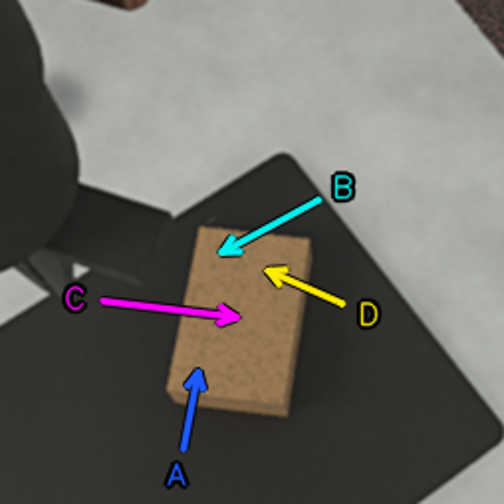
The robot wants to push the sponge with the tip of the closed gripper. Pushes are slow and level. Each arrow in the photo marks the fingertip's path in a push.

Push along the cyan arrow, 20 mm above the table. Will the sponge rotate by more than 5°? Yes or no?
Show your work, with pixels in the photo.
The push goes from [318, 200] to [222, 252].
In the photo, it goes mostly left.
The center of mass is at [243, 320].
The push's line passes above the center of mass.
Pushing left, above the center of mass, turns it counterclockwise.
Answer: Yes
